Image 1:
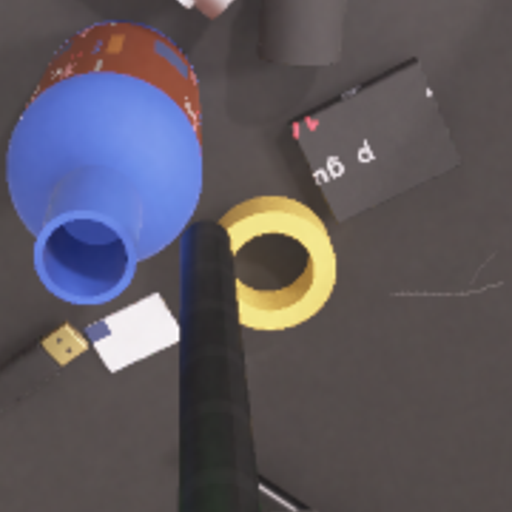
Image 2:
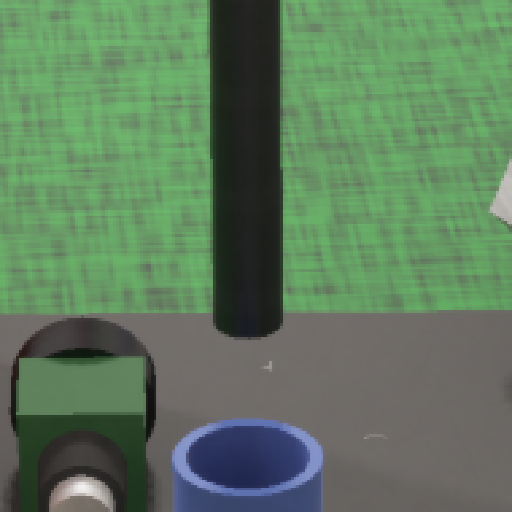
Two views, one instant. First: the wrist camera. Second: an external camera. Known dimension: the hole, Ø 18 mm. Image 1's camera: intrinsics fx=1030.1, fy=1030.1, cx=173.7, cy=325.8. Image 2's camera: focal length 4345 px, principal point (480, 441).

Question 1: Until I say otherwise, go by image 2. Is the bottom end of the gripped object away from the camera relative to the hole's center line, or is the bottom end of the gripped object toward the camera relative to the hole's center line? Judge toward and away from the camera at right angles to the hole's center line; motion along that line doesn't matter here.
away

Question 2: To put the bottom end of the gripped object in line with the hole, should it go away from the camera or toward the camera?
toward

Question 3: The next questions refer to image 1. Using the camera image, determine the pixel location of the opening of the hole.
(85, 258)

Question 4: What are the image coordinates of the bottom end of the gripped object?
(206, 244)

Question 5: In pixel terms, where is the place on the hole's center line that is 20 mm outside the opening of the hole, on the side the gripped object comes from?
(76, 298)

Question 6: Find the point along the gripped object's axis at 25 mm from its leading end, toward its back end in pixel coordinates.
(208, 296)

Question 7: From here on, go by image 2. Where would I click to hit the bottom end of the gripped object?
(247, 321)

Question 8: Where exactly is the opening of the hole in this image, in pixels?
(248, 456)

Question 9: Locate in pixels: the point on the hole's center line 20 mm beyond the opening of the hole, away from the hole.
(247, 336)

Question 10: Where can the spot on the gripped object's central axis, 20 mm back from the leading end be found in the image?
(246, 202)

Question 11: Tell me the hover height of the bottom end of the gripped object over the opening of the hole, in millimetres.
7.7

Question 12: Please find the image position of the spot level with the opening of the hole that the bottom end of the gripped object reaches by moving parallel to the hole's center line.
(248, 366)

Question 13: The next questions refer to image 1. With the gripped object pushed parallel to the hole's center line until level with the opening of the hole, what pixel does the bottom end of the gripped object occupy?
(205, 230)
